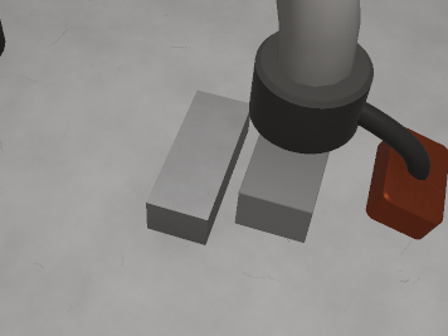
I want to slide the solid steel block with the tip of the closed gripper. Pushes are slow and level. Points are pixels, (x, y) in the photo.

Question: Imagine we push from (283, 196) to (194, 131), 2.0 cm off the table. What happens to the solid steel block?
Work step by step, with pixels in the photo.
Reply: In the photo, it goes mostly left.
The center of mass is at (201, 164).
The push's line passes above the center of mass.
Pushing left, above the center of mass, turns it counterclockwise.
Answer: It slides, and turns counterclockwise by about 35° (seen from above).
